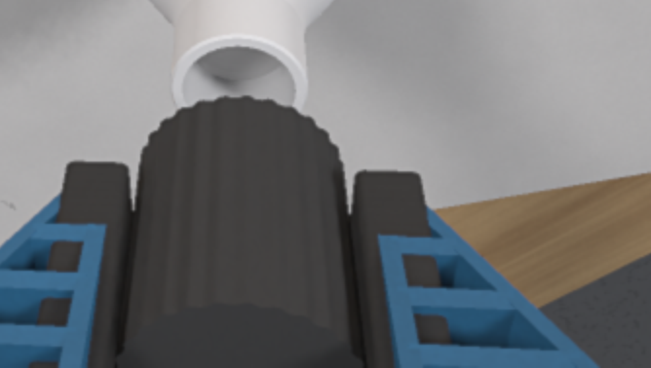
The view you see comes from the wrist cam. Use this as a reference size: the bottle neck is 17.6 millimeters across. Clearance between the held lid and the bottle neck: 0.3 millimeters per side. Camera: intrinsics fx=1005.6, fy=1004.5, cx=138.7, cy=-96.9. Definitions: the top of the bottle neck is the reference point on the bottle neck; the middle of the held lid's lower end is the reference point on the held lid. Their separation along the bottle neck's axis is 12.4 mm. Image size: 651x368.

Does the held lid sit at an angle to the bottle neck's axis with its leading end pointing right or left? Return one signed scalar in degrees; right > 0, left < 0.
0
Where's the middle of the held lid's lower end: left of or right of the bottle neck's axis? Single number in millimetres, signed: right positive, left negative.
0.3
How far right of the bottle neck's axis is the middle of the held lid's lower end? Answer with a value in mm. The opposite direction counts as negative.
0.3
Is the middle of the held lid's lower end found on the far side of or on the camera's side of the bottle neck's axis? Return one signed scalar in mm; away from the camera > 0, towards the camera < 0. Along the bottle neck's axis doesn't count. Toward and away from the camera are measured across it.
2.0
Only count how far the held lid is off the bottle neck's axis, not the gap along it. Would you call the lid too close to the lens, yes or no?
No
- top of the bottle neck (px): [238, 90]
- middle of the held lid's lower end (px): [240, 173]
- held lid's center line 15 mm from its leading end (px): [240, 278]
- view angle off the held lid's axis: 45°
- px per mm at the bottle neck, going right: 7.9
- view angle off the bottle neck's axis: 41°
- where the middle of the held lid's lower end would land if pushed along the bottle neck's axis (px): [240, 103]
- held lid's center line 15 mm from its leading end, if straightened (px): [240, 278]
